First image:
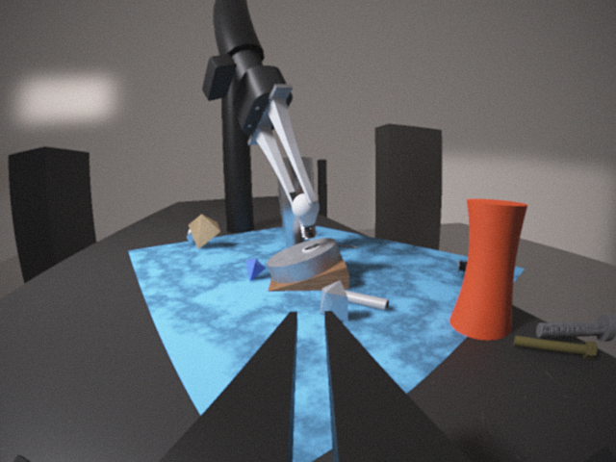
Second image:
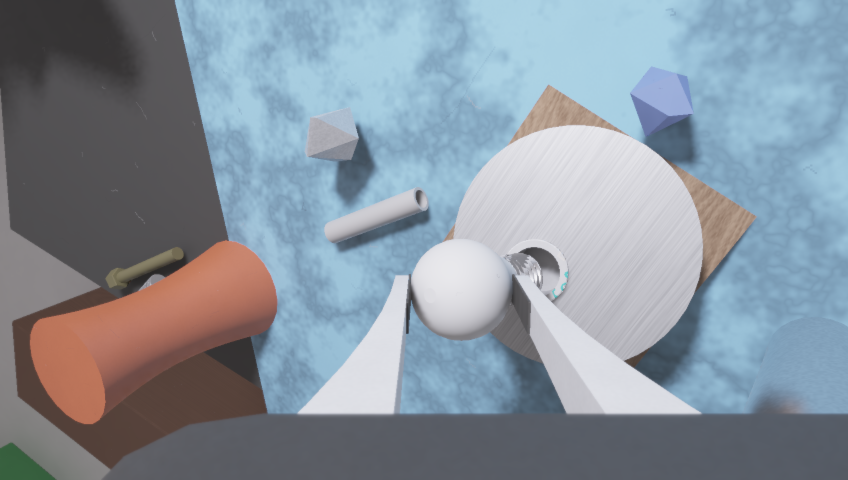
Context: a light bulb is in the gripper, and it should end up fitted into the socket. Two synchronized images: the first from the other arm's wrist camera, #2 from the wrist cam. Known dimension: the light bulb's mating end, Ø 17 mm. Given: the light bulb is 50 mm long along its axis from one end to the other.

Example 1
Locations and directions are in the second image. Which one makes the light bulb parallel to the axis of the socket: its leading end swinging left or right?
left
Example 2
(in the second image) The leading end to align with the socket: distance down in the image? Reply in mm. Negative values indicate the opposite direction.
-0.5
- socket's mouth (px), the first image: (311,247)
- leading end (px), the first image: (309,236)
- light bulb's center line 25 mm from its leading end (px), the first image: (306,216)
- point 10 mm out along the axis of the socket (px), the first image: (309,239)
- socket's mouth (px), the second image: (534,272)
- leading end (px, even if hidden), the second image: (521,277)
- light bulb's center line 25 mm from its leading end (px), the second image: (480,285)
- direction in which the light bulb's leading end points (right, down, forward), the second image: [0.62, -0.05, 0.78]
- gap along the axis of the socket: 13.3 mm
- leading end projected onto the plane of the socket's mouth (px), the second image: (528,273)
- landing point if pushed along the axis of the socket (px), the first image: (313,246)
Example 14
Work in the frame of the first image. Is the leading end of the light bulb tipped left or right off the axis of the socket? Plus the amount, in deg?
10 degrees left
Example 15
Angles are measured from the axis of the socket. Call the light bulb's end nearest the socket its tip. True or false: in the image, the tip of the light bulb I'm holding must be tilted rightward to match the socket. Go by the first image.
True
